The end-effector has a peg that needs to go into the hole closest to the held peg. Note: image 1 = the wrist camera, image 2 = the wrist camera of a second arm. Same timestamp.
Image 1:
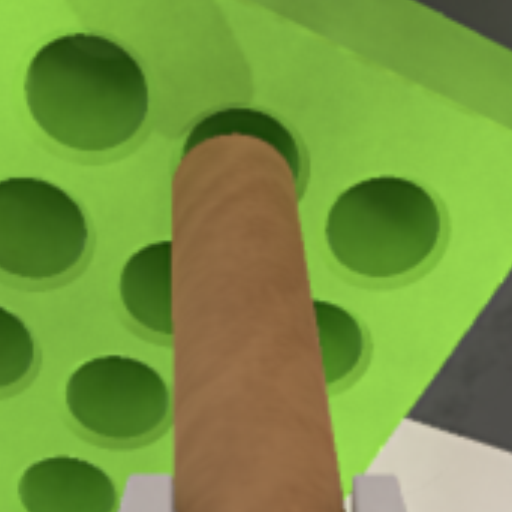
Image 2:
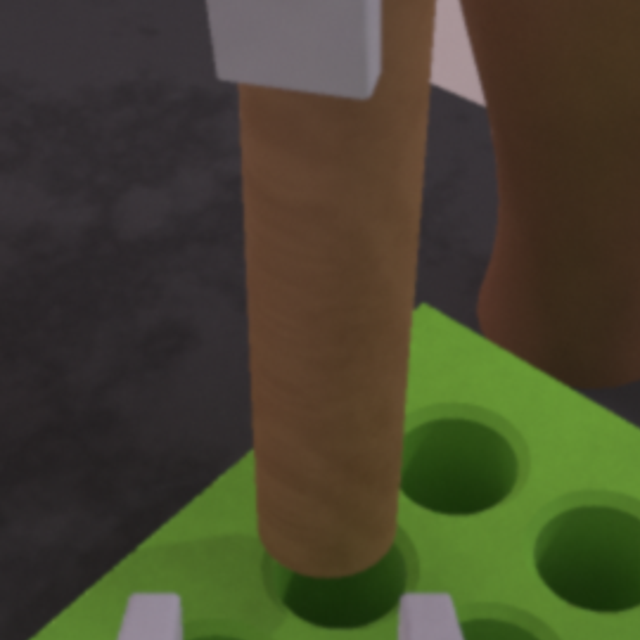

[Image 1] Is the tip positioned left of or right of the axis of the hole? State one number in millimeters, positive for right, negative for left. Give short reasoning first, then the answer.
Tip at (233, 192), hole at (240, 168)
Gap along the axis ≈ 12.6 mm
Pushed straight in, it lands at (234, 159)
Its miss has a component of 6.2 px left
Scale that way ≈ 5.33 px/mm
Offset = 6.2 / 5.33 = 1.2 mm
Final answer: -1.2
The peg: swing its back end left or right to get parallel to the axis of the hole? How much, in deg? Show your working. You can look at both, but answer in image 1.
Tip at (233, 192)
50 mm back along its center line: (246, 354)
If it were straight, that would be at (227, 353)
The difference has a component of 19.3 px right
At about 6.65 px/mm, that's 19.3 / 6.65 = 2.9 mm
Its back end leans asin(2.9 / 50) = 3° that way, so its tip points left
Final answer: left, 3°
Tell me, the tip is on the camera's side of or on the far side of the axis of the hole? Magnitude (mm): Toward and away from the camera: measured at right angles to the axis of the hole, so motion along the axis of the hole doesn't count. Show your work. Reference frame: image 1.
Image 1: tip at (233, 192), hole at (240, 168)
Image 2: tip at (326, 523), hole at (340, 566)
Let g be the gap along the axis, d the offset away from image 1's camera, and s the offset to the right in image 1
s ≈ -1.2 mm
In image 1 it looks 4.1 mm out along the axis: 0.46 g + 0.89 d = 4.1
In image 2 it looks 7.0 mm out along the axis: 0.59 g - 0.24 d + 0.77 s = 7.0
Solving: g = 12.6 mm, d = -1.9 mm
Final answer: camera's side, 1.9 mm
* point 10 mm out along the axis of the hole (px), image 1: (239, 194)
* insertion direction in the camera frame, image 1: [-0.01, -0.66, 0.75]
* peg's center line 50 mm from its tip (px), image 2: (331, 273)
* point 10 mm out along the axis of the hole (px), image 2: (340, 530)
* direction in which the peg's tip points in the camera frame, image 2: [0.00, 0.61, 0.79]
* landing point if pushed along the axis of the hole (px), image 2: (327, 569)
